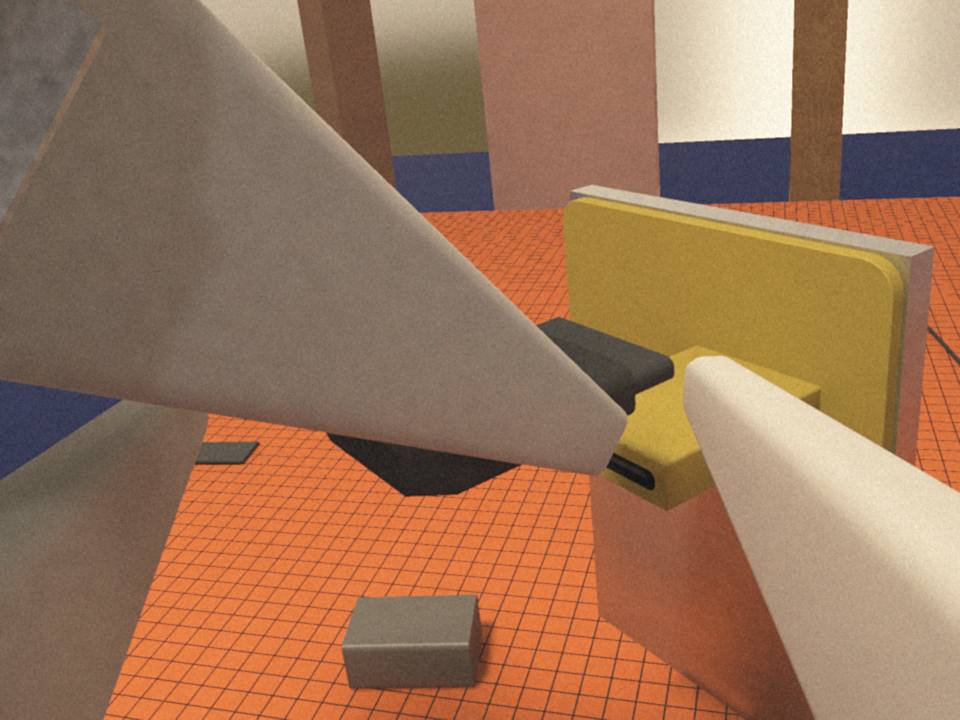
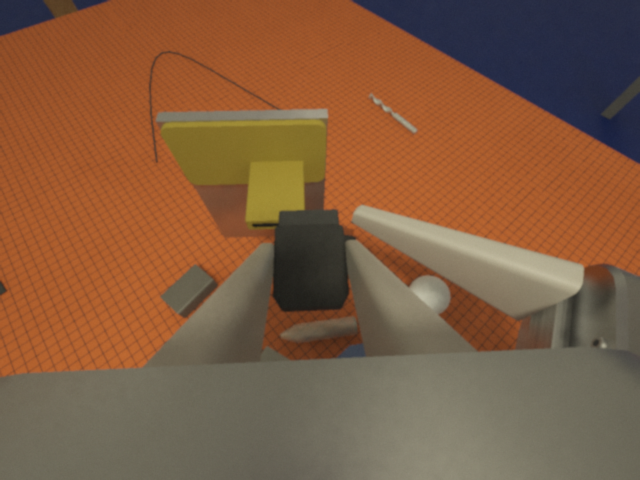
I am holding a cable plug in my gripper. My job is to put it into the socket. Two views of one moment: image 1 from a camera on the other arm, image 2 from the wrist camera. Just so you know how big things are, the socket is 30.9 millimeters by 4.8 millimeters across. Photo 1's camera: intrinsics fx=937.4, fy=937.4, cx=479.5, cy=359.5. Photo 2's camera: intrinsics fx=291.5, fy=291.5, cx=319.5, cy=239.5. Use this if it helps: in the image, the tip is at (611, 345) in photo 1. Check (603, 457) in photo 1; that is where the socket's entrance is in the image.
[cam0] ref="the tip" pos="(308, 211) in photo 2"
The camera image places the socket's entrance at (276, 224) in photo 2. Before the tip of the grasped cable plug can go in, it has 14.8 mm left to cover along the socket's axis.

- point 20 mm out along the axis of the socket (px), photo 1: (530, 491)
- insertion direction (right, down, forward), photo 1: [0.81, -0.30, 0.50]
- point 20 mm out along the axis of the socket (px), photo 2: (275, 252)
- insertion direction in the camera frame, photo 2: [-0.04, -0.89, 0.46]
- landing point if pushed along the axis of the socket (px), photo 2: (307, 188)
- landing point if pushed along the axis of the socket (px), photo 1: (672, 321)
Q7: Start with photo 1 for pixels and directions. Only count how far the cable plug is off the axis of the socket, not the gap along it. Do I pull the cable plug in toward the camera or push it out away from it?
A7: Push it out away from the camera, 38.0 mm.
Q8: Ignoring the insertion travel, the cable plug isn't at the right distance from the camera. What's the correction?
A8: Move it farther from the camera.
